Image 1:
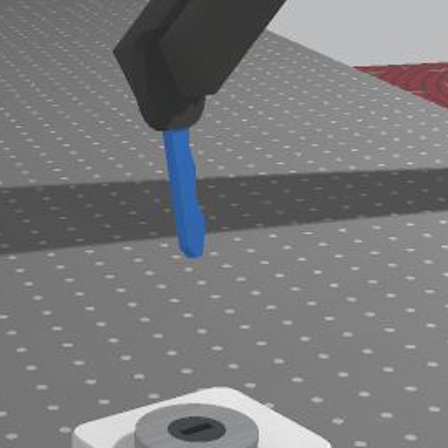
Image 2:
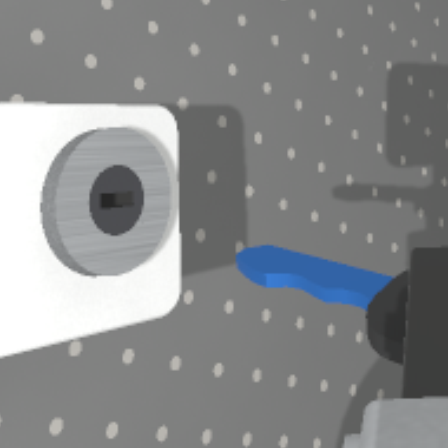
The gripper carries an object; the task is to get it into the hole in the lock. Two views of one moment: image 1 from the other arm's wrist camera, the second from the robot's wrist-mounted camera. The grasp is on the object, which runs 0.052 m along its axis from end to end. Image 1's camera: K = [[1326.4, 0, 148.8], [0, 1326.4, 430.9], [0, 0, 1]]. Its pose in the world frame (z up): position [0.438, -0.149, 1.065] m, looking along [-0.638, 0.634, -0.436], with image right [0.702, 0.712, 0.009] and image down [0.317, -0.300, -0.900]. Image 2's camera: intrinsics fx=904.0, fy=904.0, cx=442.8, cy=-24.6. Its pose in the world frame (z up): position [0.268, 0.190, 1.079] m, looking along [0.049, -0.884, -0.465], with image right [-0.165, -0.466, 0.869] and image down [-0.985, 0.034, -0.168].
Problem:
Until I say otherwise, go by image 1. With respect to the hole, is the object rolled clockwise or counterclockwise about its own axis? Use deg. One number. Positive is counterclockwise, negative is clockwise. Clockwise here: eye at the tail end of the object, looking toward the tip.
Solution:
20

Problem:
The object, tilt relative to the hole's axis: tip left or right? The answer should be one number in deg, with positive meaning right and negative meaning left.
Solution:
10

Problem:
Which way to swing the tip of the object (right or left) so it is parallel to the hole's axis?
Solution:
Left

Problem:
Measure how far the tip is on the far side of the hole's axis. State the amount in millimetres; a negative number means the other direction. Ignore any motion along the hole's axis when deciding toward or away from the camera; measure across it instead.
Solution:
13

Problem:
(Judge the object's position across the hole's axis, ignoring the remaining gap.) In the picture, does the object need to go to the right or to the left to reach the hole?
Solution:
It needs to go to the right.

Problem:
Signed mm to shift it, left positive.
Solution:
-1 mm

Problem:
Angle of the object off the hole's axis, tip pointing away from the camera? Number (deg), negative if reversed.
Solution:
-10

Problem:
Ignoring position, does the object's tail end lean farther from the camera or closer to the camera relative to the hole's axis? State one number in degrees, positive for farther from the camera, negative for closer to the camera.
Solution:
10
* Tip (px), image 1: (195, 256)
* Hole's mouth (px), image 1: (196, 429)
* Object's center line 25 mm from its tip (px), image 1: (179, 149)
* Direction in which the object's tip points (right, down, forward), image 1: [0.15, 0.95, 0.27]
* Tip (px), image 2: (240, 258)
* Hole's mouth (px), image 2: (117, 199)
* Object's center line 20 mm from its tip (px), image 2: (334, 283)
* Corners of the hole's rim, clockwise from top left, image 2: (100, 193), (133, 191), (133, 205), (100, 209)
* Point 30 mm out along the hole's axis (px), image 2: (228, 191)
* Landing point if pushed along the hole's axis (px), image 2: (89, 262)
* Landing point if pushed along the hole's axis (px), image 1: (191, 405)

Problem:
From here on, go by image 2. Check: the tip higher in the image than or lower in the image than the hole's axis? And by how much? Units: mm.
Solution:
12 mm lower

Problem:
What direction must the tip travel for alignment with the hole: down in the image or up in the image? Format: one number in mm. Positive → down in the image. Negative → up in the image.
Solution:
-12
